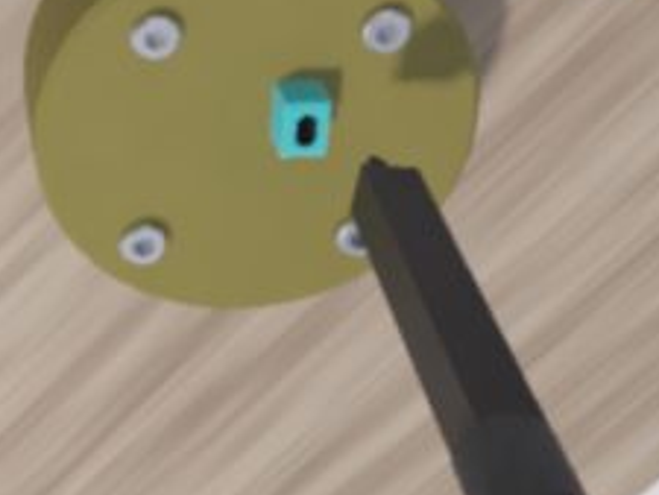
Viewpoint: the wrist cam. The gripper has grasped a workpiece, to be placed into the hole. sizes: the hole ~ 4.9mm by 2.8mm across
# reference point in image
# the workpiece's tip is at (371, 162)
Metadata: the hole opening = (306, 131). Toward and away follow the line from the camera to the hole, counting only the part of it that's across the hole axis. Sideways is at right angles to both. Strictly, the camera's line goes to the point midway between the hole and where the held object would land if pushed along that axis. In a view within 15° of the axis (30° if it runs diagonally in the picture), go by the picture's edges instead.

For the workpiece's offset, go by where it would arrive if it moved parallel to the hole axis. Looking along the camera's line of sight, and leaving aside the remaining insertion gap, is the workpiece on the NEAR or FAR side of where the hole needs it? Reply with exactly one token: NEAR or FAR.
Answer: FAR
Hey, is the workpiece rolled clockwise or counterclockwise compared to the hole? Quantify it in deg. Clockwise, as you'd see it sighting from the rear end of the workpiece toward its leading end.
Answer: clockwise, 6°
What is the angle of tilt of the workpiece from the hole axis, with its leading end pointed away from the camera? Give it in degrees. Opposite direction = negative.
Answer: 1
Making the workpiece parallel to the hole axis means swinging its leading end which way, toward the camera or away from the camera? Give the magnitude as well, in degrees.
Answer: toward, 1°
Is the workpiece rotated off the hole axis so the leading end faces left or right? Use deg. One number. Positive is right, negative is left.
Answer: 3
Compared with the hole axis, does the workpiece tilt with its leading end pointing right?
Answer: yes
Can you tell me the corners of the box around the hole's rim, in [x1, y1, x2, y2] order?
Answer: [294, 114, 318, 147]
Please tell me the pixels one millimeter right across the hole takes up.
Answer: 8.2
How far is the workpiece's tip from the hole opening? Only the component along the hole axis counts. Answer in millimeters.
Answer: 6 mm
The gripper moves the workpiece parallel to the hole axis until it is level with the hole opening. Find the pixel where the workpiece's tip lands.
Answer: (353, 130)
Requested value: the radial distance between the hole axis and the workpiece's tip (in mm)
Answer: 6 mm
